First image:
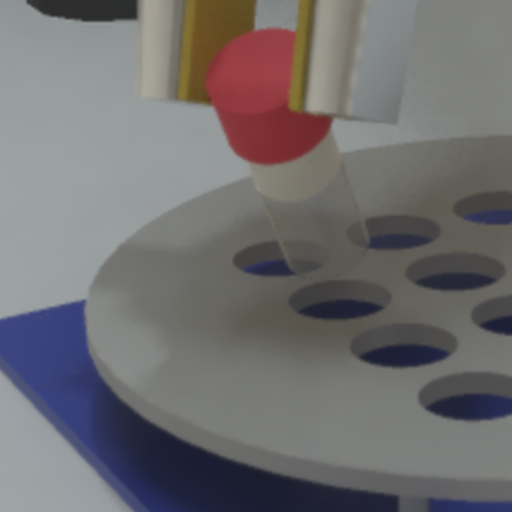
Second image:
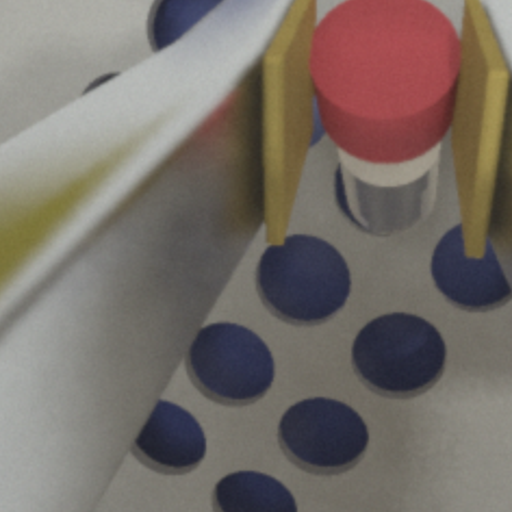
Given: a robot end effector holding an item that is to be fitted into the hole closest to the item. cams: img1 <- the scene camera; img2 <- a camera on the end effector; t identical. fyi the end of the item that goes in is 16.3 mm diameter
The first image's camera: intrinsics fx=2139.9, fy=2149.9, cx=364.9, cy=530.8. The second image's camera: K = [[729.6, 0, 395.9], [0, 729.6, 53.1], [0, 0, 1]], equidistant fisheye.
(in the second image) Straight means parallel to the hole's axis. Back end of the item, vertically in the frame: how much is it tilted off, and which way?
30°, up
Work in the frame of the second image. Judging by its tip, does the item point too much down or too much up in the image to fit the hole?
down
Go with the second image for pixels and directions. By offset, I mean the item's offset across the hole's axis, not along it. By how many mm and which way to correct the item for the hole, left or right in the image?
2.0 mm left
